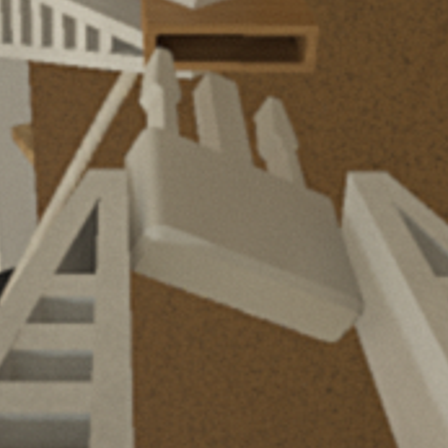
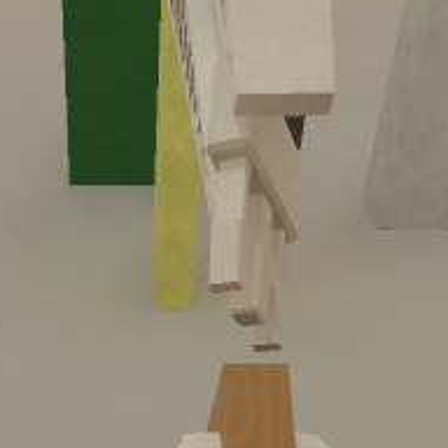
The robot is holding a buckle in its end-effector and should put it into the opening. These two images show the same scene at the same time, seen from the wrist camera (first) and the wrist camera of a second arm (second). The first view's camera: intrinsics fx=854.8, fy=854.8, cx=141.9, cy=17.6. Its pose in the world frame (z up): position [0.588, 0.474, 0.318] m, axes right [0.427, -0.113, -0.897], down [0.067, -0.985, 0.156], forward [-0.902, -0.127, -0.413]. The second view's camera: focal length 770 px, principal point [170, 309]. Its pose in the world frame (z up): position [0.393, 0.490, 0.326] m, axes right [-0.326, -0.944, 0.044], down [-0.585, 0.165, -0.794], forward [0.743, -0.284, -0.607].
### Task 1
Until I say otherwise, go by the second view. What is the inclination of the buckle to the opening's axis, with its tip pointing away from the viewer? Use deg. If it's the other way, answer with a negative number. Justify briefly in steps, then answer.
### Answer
Tip at [247, 319]
30 mm back along its center line: [257, 162]
If it were straight, that would be at [236, 161]
The difference has a component of 2.0 px away from the viewer
At about 3.75 px/mm, that's 2.0 / 3.75 = 0.5 mm
Its rear end leans asin(0.5 / 30) = 1° that way, so its tip points toward the viewer
=> -1
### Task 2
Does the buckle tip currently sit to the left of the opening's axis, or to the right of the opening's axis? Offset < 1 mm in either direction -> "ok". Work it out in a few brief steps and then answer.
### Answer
Tip at [247, 319], opening at [242, 402]
Gap along the axis ≈ 11.8 mm
Pushed straight in, it lands at [252, 392]
Its miss has a component of 11.1 px to the right
Scale that way ≈ 6.87 px/mm
Offset = 11.1 / 6.87 = 1.6 mm
=> Right
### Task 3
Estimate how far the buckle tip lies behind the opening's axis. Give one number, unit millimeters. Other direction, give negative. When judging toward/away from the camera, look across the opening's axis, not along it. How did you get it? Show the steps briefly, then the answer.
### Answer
The second view: tip at [247, 319], opening at [242, 402]
The first view: tip at [214, 85], opening at [231, 48]
Let g be the gap along the axis, d the offset away from the second view's camera, and s the offset to the right in the second view
s ≈ 1.6 mm
In the second view it looks 12.4 mm out along the axis: 0.93 g - 0.35 d = 12.4
In the first view it looks -4.1 mm across the axis (right is positive): 0.89 d - 0.46 s = -4.1
Solving: g = 11.9 mm, d = -3.8 mm
=> -3.8
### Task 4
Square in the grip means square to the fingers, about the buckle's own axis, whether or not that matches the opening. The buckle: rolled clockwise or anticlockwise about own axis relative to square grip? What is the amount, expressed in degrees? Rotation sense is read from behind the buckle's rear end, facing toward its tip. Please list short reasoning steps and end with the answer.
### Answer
Across its tip, its midline runs from [233, 321] to [262, 318]
Square in the fingers, that would run from [232, 317] to [262, 321]
So it's rolled about 26° clockwise
=> 26° clockwise
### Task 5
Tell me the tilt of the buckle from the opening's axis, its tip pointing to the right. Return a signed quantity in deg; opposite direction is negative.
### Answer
-7
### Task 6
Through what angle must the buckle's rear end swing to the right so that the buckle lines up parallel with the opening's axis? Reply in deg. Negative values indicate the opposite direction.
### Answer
-7
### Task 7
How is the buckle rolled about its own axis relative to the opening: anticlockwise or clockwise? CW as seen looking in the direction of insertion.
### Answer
Clockwise
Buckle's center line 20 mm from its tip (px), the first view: [228, 169]
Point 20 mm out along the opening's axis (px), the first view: [247, 106]
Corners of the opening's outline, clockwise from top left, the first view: [155, 32], [307, 35], [304, 63], [154, 61]
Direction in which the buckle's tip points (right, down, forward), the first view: [-0.02, -0.49, 0.87]
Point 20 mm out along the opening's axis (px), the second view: [235, 285]
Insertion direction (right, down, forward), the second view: [0.01, 0.88, -0.47]
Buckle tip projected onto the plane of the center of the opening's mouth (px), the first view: [206, 53]
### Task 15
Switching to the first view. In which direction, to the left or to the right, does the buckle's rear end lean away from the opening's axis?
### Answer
Left
